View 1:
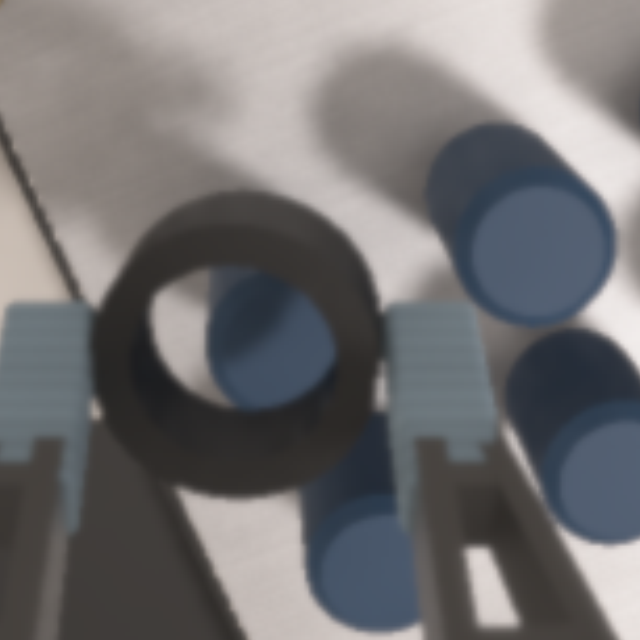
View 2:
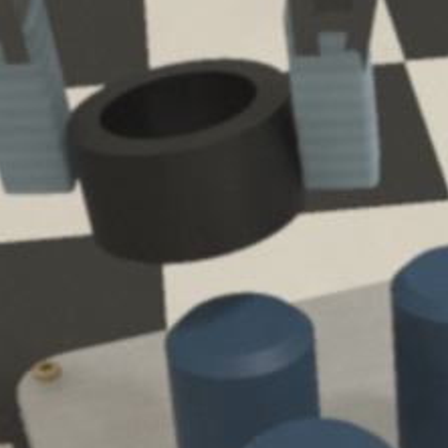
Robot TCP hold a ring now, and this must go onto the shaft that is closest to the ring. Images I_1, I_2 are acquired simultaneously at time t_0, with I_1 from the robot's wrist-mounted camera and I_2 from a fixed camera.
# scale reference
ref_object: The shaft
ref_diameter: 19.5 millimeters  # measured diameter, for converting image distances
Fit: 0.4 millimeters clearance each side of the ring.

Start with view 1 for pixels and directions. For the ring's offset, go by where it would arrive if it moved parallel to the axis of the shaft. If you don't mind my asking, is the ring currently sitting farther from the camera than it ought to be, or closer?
closer
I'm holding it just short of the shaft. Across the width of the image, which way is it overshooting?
To the left.
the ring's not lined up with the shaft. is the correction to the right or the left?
to the right
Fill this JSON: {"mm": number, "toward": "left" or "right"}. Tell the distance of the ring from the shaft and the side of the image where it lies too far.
{"mm": 4, "toward": "left"}
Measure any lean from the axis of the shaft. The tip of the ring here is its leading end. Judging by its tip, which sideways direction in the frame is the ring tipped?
Right
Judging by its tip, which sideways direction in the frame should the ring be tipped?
Left
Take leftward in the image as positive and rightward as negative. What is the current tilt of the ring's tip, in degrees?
-6°
